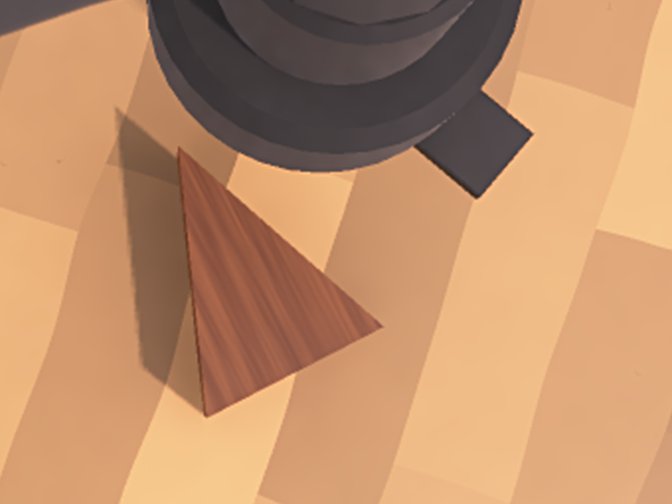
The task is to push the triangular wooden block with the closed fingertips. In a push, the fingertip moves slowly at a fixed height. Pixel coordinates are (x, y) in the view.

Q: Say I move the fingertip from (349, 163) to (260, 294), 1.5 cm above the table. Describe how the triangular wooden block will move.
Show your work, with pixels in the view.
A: In the view, it goes mostly down.
The center of mass is at (253, 298).
The push's line passes through the center of mass.
Pushing down, through the center of mass, slides it with almost no turn.
Answer: It slides along with almost no turn.
